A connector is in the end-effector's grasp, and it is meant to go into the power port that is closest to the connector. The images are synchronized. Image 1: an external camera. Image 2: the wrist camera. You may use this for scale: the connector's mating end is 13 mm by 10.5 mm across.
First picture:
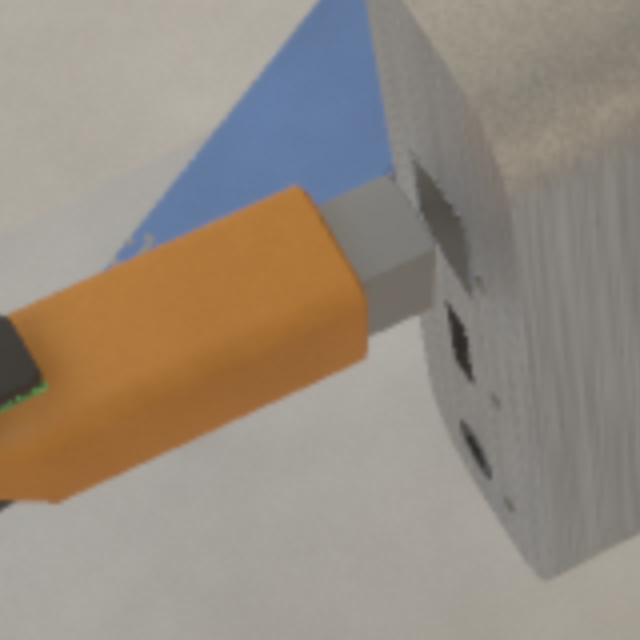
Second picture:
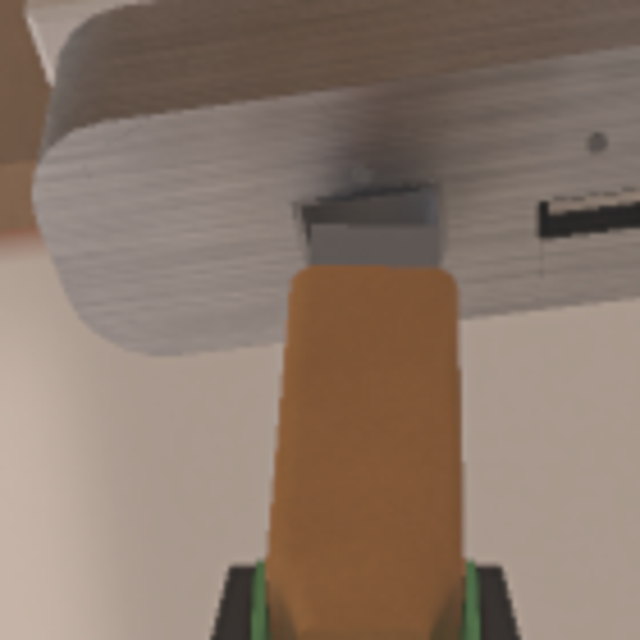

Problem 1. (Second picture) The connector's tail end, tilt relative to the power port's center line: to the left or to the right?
left

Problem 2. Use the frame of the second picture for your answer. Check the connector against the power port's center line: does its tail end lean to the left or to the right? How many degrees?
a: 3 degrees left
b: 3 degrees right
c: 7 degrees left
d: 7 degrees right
a

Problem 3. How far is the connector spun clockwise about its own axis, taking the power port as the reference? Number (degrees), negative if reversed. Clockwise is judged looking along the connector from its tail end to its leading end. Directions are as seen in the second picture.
8

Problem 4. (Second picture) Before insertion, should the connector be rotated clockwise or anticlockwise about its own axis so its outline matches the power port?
anticlockwise
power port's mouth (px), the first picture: (442, 224)
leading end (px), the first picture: (412, 236)
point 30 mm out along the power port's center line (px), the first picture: (181, 351)
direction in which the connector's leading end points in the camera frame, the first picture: [0.86, -0.45, 0.23]
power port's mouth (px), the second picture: (374, 243)
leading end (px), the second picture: (375, 266)
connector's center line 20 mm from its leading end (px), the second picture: (371, 403)
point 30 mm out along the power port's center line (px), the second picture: (383, 450)
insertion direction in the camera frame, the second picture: [-0.02, -0.80, 0.60]
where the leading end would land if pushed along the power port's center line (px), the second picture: (374, 245)
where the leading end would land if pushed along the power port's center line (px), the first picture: (441, 221)

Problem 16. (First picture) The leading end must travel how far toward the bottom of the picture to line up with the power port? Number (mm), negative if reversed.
0.3
